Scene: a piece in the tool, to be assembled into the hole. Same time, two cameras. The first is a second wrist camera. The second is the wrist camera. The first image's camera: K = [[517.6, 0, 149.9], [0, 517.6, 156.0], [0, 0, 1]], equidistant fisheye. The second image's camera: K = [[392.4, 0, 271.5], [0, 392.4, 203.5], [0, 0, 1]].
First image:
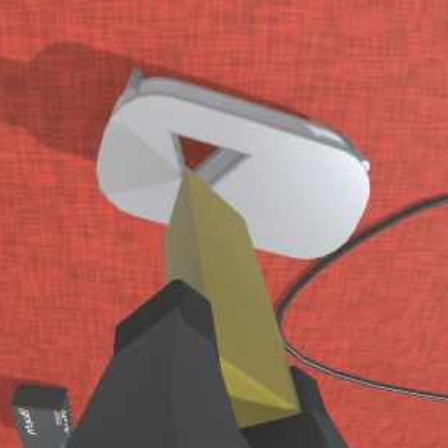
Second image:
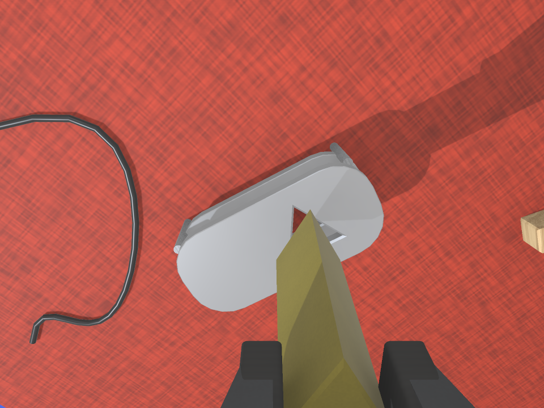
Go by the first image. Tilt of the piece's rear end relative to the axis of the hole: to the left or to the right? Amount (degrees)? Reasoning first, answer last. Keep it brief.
Tip at (198, 207)
50 mm back along its center line: (213, 298)
If it were straight, that would be at (203, 296)
The difference has a component of 10.2 px to the right
At about 3.87 px/mm, that's 10.2 / 3.87 = 2.6 mm
Its rear end leans asin(2.6 / 50) = 3° that way, so its tip points to the left
Answer: 3° right

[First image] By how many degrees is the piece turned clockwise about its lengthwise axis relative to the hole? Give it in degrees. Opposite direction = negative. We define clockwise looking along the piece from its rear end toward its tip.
+28

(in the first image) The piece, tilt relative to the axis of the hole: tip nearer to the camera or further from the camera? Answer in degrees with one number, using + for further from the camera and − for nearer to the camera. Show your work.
Tip at (198, 207)
50 mm back along its center line: (213, 298)
If it were straight, that would be at (203, 296)
The difference has a component of 3.4 px further from the camera
At about 3.03 px/mm, that's 3.4 / 3.03 = 1.1 mm
Its rear end leans asin(1.1 / 50) = 1° that way, so its tip points nearer to the camera
Answer: -1

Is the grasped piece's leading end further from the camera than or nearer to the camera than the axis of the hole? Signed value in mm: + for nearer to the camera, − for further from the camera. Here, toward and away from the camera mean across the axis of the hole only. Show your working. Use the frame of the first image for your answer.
The first image: tip at (198, 207), hole at (202, 165)
The second image: tip at (308, 242), hole at (309, 235)
Let g be the gap along the axis, d the offset away from the first image's camera, and s the offset to the right in the first image
s ≈ -2.7 mm
In the first image it looks 14.0 mm out along the axis: 0.39 g + 0.92 d + 0.02 s = 14.0
In the second image it looks 2.8 mm out along the axis: 0.46 g - 0.75 d + 0.47 s = 2.8
Solving: g = 20.0 mm, d = 6.8 mm
Answer: -6.8
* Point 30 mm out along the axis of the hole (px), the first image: (206, 202)
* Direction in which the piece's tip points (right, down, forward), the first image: [0.00, -0.39, 0.92]
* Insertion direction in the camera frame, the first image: [0.06, -0.37, 0.93]
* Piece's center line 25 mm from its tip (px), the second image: (314, 273)
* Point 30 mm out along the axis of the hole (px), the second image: (319, 266)
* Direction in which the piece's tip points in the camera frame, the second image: [0.00, -0.39, 0.92]
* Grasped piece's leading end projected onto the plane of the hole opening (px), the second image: (303, 224)
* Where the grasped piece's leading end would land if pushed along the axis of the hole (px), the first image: (196, 182)
